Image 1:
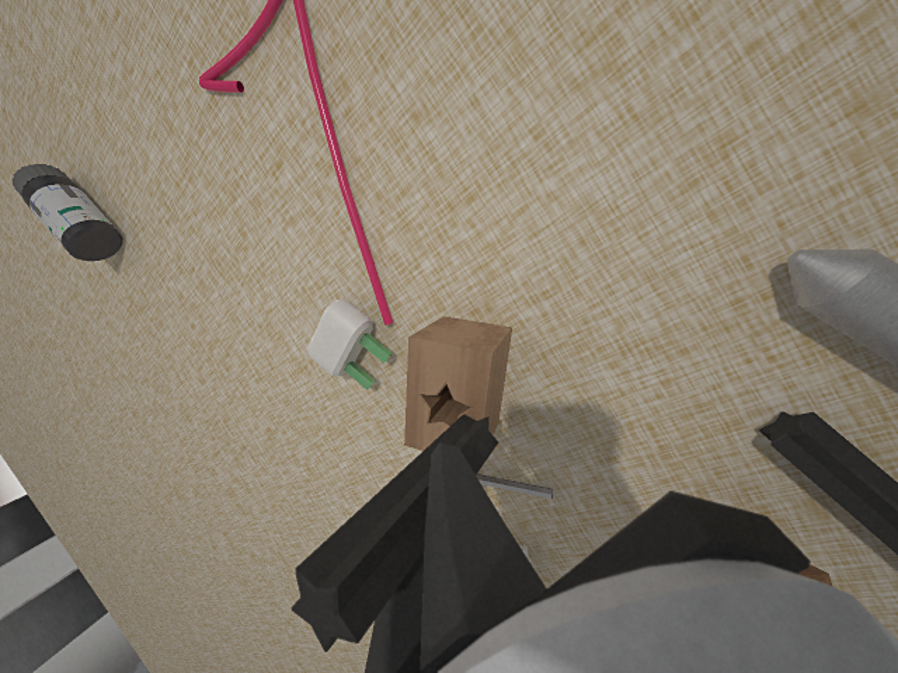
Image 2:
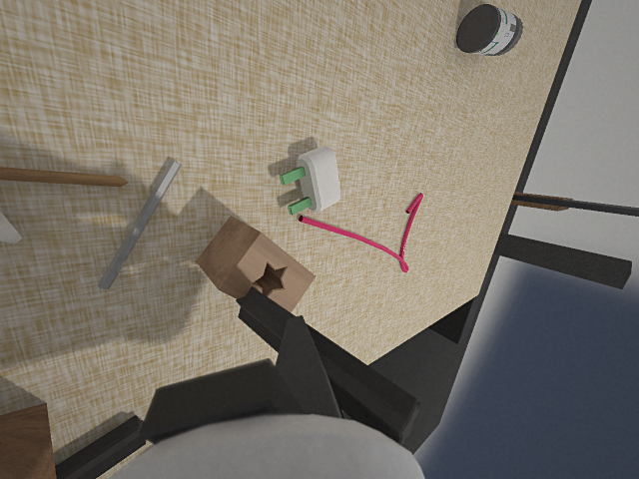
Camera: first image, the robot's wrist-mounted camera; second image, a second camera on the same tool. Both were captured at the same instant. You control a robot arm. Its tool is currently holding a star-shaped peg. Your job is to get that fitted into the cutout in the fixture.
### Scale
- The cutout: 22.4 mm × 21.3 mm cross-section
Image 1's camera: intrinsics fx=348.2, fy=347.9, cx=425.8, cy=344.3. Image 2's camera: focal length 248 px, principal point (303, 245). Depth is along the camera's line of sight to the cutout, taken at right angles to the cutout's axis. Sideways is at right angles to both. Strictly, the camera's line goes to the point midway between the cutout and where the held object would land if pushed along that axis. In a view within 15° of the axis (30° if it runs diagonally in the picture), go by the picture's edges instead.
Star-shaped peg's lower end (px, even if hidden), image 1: (477, 432)
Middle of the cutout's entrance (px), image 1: (443, 409)
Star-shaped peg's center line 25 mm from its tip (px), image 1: (453, 460)
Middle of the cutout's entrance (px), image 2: (271, 280)
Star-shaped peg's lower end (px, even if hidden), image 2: (248, 301)
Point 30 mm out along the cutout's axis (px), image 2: (302, 306)
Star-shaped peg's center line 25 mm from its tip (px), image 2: (277, 324)
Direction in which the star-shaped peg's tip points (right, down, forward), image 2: [-0.70, -0.27, 0.66]
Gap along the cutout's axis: 1 mm
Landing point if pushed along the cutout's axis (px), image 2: (247, 300)
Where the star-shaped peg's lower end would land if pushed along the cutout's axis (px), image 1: (478, 430)
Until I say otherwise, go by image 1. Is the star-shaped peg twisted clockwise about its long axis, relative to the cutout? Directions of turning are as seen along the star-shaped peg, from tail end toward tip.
Yes
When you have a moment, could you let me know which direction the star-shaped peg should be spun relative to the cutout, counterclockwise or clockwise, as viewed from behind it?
Counterclockwise
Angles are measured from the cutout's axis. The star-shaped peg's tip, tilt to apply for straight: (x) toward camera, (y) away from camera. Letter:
x
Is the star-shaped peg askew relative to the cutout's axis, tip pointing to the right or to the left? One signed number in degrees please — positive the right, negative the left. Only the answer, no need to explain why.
7
